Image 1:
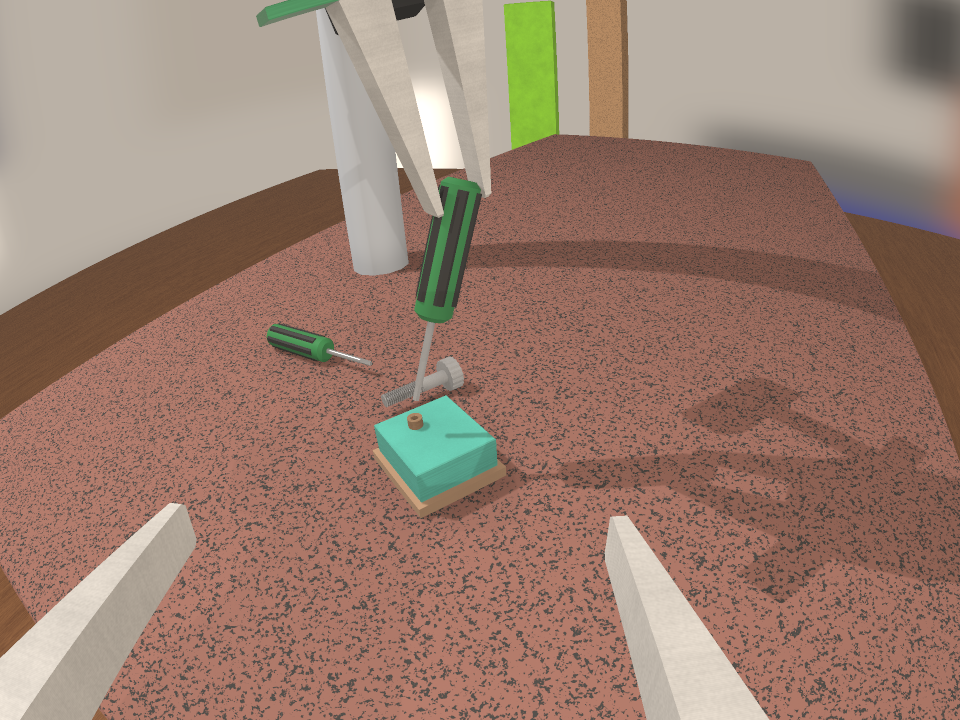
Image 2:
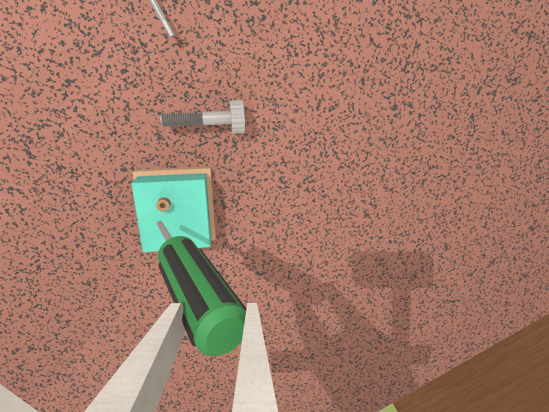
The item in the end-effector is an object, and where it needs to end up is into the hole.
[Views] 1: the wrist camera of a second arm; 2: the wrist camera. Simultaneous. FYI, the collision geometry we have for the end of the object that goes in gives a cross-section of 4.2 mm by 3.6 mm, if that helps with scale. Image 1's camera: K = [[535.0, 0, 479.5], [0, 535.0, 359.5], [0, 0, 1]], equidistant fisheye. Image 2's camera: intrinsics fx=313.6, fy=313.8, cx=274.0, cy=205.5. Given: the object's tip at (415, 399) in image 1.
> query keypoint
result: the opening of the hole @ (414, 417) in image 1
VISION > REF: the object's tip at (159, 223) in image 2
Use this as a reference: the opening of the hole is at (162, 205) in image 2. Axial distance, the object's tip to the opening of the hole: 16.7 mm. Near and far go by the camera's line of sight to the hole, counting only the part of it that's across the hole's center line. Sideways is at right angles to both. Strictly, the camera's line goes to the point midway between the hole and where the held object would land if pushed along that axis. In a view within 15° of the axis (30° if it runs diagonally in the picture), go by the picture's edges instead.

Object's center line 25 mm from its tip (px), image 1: (423, 359)
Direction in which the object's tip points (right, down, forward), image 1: [-0.22, 0.92, 0.33]
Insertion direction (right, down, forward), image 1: [0.06, 0.85, 0.52]
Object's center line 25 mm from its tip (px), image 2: (167, 236)
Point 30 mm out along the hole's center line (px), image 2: (154, 221)
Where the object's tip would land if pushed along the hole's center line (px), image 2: (163, 214)
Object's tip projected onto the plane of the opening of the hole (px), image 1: (419, 423)
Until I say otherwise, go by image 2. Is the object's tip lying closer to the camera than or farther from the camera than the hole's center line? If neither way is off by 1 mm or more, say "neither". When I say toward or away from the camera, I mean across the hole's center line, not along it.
Farther
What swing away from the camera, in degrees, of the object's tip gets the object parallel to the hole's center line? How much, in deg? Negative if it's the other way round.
-11
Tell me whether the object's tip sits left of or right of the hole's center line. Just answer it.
Right
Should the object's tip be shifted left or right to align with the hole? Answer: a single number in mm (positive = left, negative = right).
+3.1
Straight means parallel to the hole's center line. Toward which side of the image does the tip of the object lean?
Left
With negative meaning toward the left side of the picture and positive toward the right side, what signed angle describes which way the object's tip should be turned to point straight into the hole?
+17°
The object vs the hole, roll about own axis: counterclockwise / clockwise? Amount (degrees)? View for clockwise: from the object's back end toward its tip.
Can't tell exactly from this view: somewhere between 31° clockwise and 12° counterclockwise. A closer look or another angle would help.
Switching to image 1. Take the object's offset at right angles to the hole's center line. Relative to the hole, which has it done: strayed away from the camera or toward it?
toward
